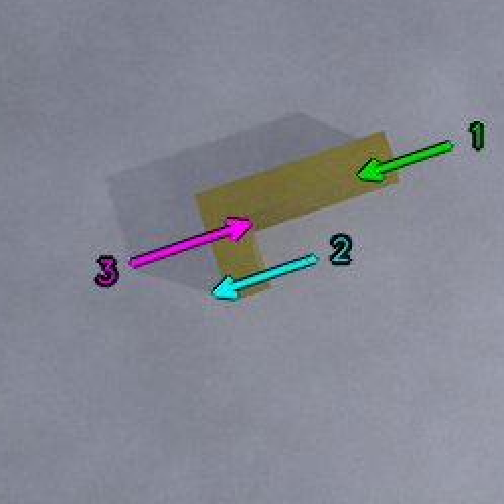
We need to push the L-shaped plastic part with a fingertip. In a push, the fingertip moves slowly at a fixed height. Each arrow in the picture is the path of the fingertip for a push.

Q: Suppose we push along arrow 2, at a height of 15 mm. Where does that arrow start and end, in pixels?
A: From (313, 259) to (216, 292)

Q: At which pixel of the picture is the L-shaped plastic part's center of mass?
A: (285, 204)

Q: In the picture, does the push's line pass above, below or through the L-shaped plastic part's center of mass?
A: Below it

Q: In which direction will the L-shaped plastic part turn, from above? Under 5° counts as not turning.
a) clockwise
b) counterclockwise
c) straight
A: a
